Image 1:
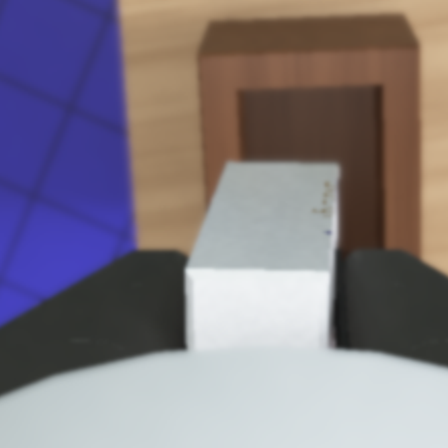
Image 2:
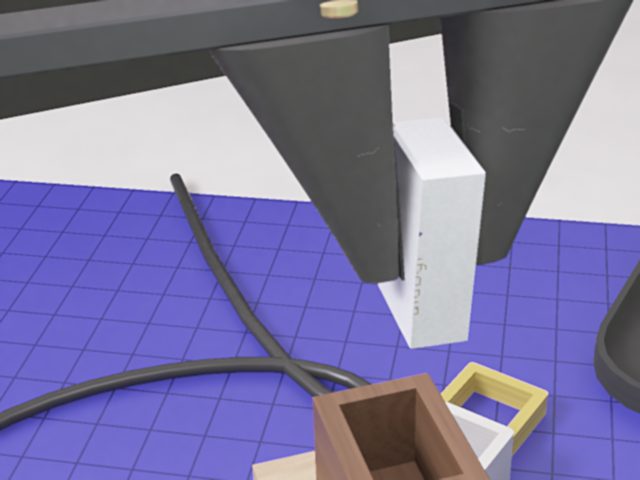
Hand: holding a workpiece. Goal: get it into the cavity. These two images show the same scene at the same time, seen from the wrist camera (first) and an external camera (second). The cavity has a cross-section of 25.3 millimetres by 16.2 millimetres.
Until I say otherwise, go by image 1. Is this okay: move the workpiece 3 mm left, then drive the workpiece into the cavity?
No. That move goes the wrong way. Tilt the workpiece's rear end 2.8 deg right, pivoting on its tip. Twist it 2.4 deg counterclockwise, as seen from its rear end. Shift the workpiece 3 mm right. Then push it straight in.
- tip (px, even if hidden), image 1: (282, 260)
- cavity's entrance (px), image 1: (313, 197)
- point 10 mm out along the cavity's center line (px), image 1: (314, 221)
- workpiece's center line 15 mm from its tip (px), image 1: (272, 314)
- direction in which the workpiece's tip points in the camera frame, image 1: [0.07, -0.34, 0.94]
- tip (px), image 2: (421, 314)
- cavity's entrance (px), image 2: (398, 437)
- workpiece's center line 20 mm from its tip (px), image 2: (428, 216)
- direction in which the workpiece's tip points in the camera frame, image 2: [-0.02, 0.85, 0.53]
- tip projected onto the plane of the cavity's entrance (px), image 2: (418, 440)
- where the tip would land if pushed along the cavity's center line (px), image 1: (284, 182)
